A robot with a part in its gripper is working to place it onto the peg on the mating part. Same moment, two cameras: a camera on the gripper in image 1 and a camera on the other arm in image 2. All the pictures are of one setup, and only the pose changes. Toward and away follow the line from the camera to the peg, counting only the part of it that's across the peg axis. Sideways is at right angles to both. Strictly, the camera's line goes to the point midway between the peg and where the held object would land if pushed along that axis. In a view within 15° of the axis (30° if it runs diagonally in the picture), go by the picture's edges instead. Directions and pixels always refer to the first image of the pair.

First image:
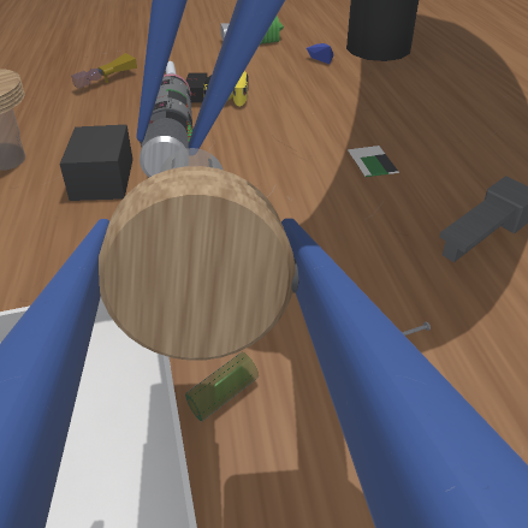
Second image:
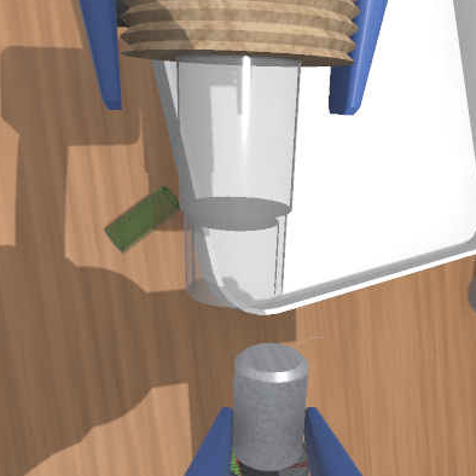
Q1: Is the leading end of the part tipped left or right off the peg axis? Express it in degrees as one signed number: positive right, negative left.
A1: 0
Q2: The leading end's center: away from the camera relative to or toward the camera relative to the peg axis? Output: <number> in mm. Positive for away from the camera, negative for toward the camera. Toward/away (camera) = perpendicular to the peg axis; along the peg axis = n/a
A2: -0.8
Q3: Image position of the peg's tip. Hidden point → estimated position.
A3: (164, 161)

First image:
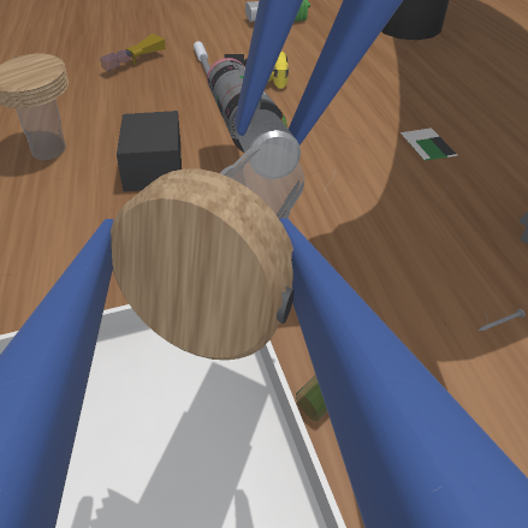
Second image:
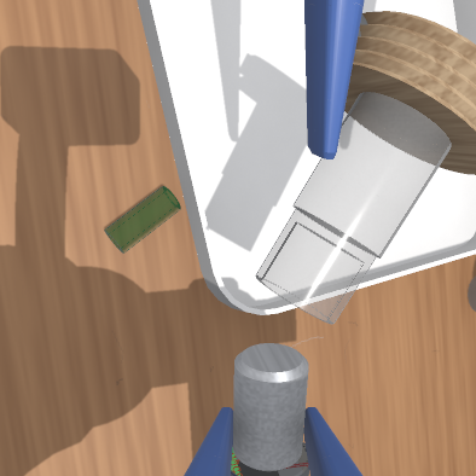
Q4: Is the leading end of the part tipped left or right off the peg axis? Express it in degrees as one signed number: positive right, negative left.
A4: 28
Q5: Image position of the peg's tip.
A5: (276, 157)

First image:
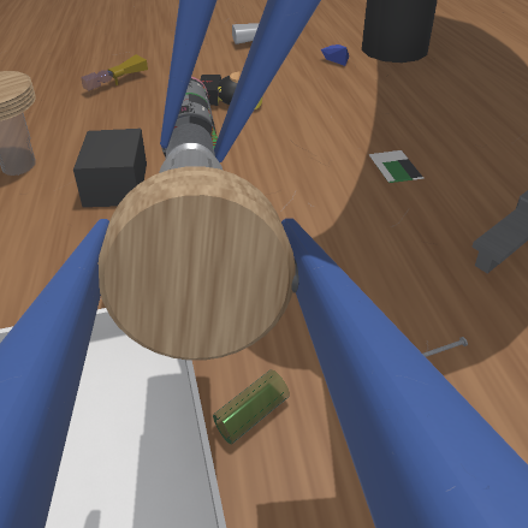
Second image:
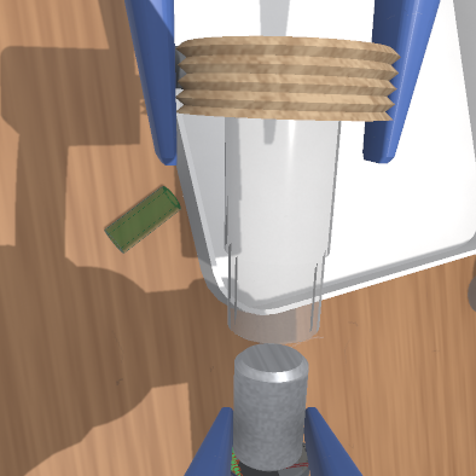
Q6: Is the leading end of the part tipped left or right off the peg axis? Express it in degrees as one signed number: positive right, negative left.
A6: 0
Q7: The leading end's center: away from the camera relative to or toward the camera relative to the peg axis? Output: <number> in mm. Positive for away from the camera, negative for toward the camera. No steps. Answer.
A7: 0.0
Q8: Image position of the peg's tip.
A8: (190, 169)
